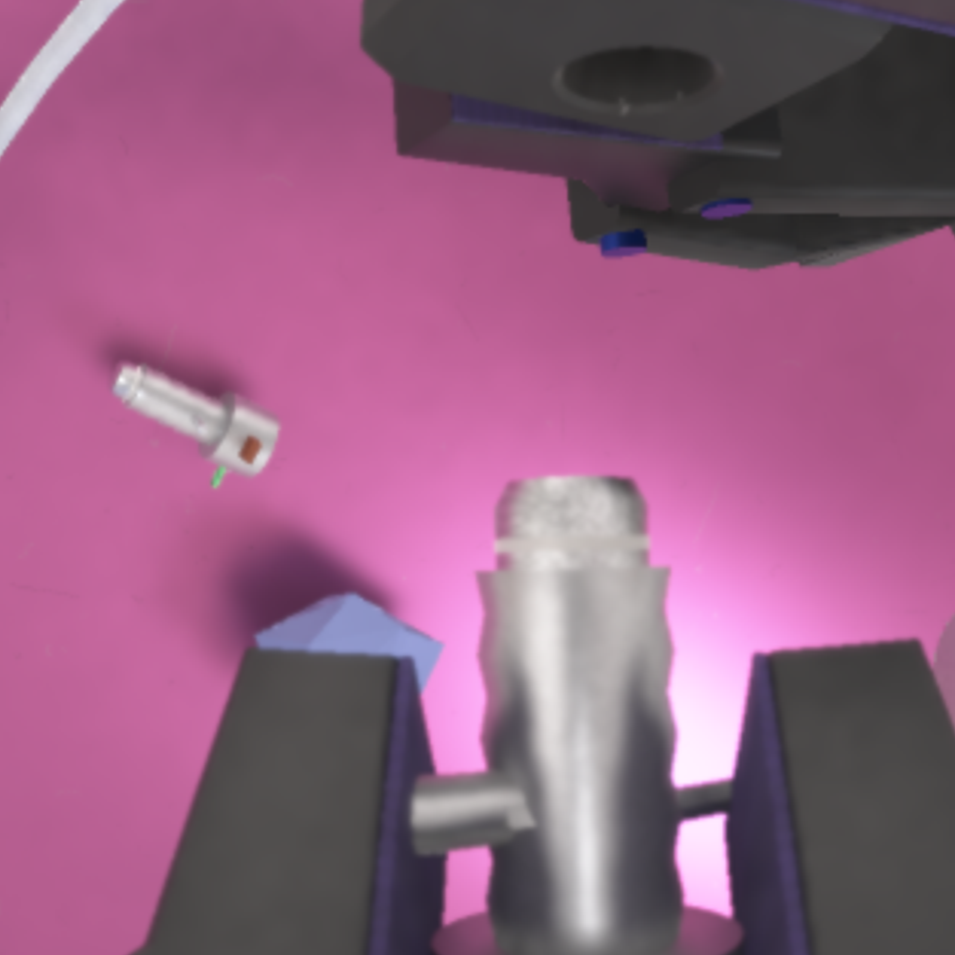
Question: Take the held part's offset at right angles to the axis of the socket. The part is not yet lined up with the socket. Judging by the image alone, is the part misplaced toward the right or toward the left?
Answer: Toward the left
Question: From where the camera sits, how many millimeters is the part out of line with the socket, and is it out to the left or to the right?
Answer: 5.0 mm, to the left
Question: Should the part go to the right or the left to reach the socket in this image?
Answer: The right
